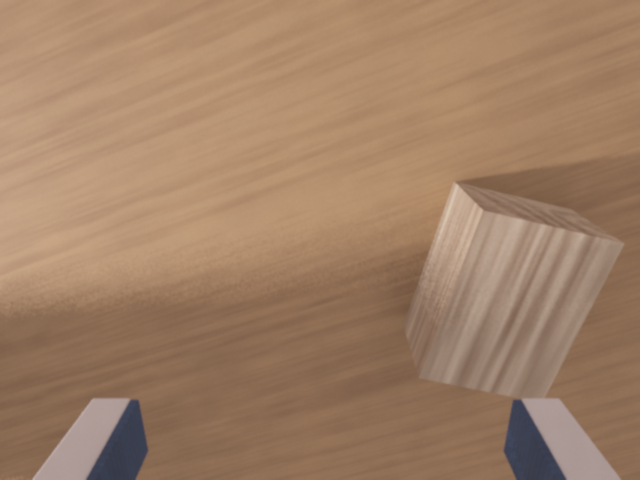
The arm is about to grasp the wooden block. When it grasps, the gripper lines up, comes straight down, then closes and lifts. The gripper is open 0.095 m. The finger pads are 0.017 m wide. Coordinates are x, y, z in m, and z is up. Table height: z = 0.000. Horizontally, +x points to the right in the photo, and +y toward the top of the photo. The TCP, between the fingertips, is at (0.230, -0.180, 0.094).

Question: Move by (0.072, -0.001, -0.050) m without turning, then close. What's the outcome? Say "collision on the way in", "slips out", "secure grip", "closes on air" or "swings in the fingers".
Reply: closes on air

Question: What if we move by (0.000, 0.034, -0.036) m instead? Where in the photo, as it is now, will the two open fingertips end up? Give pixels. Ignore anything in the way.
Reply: (170, 251) and (481, 250)

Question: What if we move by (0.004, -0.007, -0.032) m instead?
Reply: (193, 372) and (480, 372)
